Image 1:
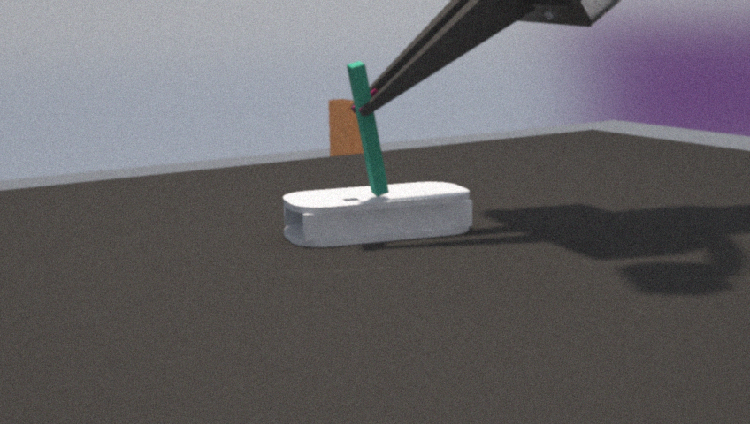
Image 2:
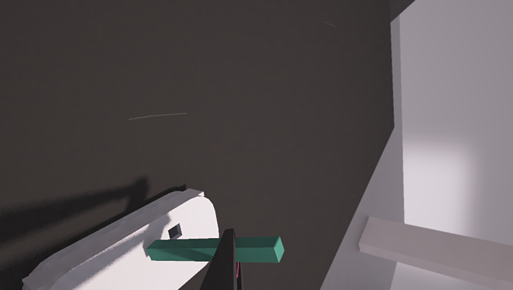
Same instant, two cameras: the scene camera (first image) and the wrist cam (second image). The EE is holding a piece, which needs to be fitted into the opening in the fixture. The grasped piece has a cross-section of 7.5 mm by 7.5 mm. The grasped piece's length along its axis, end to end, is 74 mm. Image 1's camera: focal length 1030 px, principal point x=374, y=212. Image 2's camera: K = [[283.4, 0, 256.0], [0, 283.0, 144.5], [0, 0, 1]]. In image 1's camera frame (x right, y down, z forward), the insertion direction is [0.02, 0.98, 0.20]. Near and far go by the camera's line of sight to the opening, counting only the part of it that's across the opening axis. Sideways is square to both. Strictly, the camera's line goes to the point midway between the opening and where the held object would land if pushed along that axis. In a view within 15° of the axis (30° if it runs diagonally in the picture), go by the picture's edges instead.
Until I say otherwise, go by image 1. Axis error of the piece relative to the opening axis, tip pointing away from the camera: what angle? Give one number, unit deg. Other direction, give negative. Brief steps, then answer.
If it were straight, the piece would be seen about 80° from end-on
It's seen about 66° from end-on
Its rear end leans 80 - 66 = 14° closer to the camera, so its tip points farther from the camera
Final answer: 14

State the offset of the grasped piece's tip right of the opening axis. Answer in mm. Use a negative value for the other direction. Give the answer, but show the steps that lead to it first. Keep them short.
Tip at x=380, y=192, opening at x=350, y=199
Gap along the axis ≈ 2.4 mm
Pushed straight in, it lands at x=380, y=197
Its miss has a component of 29.6 px right
Scale that way ≈ 1.85 px/mm
Offset = 29.6 / 1.85 = 16.0 mm
Final answer: 16.0

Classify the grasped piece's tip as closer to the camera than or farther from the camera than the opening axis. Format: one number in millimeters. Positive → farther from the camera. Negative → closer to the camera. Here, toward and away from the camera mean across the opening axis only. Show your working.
Image 1: tip at x=380, y=192, opening at x=350, y=199
Image 2: tip at x=153, y=250, opening at x=175, y=232
Let g be the gap along the axis, d the offset away from image 1's camera, and s the offset to the right in image 1
s ≈ 16.0 mm
In image 1 it looks 3.2 mm out along the axis: 0.98 g + 0.19 d = 3.2
In image 2 it looks 11.9 mm across the axis (down is positive): 0.88 d + 0.48 s = 11.9
Solving: g = 2.3 mm, d = 4.8 mm
Final answer: 4.8

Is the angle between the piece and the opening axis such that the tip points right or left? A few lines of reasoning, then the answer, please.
Tip at x=380, y=192
50 mm back along its center line: x=363, y=107
If it were straight, that would be at x=378, y=100
The difference has a component of 15.0 px left
At about 1.9 px/mm, that's 15.0 / 1.9 = 7.9 mm
Its rear end leans asin(7.9 / 50) = 9° that way, so its tip points right
Final answer: Right

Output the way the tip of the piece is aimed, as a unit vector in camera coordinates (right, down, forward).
[0.17, 0.89, 0.42]

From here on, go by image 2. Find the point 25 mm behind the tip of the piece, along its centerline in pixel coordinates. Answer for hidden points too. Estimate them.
x=189, y=249

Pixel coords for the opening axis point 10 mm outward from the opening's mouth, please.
x=186, y=237

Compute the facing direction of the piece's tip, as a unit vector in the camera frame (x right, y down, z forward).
[-0.88, 0.17, 0.44]

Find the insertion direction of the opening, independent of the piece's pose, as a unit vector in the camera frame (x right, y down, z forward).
[-0.81, -0.06, 0.59]

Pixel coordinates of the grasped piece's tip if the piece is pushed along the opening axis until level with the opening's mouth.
x=150, y=248
